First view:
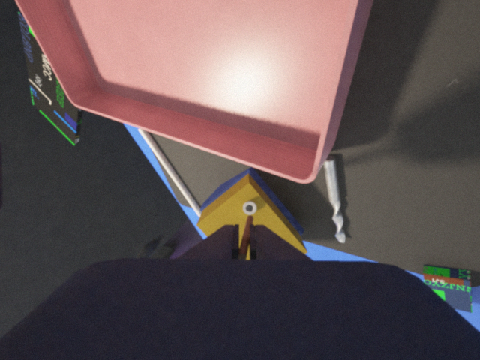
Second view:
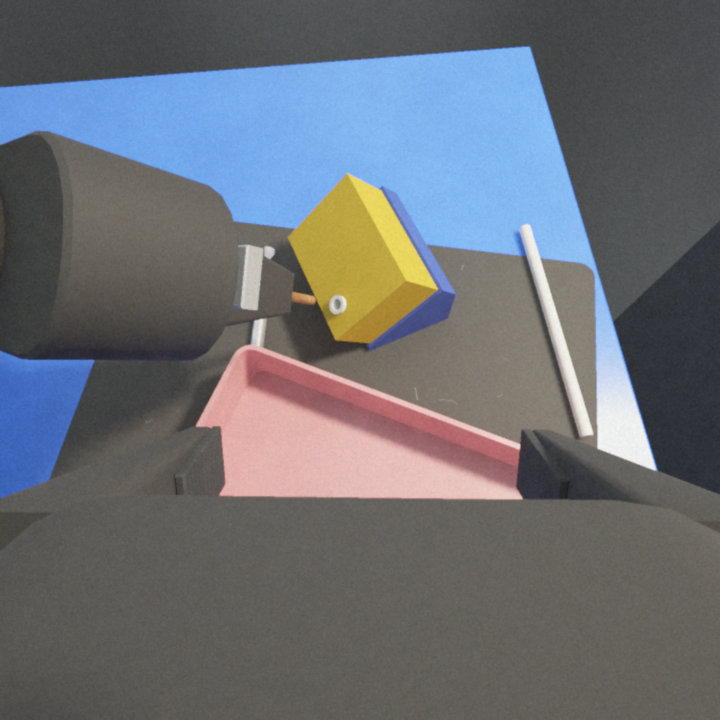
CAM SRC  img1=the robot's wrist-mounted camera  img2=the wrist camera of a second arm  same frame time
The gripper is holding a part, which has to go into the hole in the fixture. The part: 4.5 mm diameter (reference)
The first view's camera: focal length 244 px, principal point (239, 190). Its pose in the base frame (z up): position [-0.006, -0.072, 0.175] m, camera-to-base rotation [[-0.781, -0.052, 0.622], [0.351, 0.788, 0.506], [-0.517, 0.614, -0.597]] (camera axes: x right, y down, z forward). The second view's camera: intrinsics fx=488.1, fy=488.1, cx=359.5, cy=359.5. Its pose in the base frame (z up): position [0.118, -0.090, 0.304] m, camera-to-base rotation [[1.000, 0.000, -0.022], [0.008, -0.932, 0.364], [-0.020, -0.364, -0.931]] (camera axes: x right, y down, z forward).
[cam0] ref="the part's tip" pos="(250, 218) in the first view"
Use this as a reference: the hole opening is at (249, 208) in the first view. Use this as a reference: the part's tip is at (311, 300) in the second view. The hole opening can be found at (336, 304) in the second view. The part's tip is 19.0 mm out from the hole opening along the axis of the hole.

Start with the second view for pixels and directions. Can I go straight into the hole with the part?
No. Swing the part's tail end 6.0 degrees farther from the camera, pivoting on its tip. Then slide it straight in.
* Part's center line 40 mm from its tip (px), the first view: (243, 249)
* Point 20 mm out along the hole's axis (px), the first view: (250, 219)
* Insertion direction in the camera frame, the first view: [0.02, -0.28, 0.96]
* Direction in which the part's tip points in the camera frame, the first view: [0.13, -0.29, 0.95]
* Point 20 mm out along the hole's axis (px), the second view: (310, 300)
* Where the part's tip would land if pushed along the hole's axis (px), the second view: (336, 304)
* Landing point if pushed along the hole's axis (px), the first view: (249, 208)

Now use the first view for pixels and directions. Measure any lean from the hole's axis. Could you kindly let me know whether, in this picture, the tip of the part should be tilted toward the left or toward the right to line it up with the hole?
The tip should be tilted toward the left.

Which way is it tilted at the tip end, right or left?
right
